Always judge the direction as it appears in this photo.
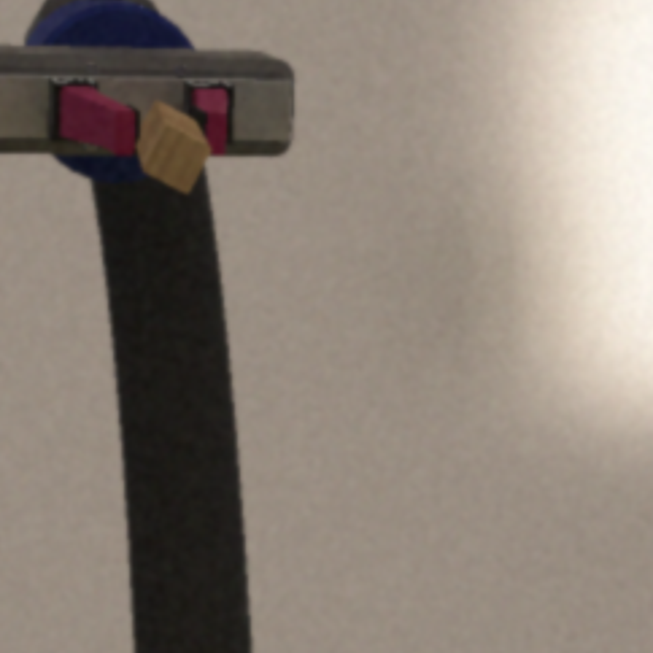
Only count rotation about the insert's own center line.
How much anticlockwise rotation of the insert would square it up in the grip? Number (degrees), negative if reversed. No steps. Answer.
27
